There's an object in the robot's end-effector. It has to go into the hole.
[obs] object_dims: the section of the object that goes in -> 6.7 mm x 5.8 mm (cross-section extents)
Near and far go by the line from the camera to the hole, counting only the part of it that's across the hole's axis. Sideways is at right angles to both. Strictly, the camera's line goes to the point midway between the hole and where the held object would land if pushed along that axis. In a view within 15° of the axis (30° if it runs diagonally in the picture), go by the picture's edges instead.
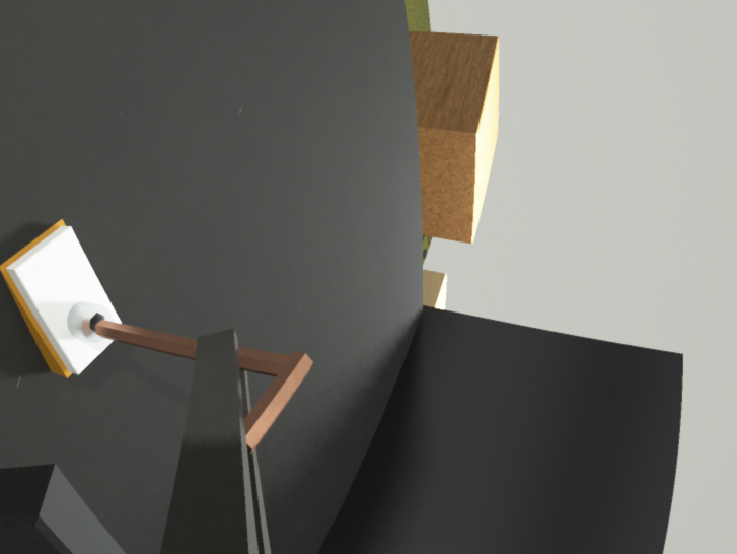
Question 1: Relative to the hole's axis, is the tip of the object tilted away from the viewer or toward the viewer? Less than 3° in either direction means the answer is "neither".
neither
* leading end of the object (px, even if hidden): [101, 328]
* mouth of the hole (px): [97, 323]
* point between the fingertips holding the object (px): [222, 346]
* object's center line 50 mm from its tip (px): [208, 352]
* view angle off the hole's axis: 39°
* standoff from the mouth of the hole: 1 mm
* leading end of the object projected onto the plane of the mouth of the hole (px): [99, 327]
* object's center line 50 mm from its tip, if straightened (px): [207, 351]
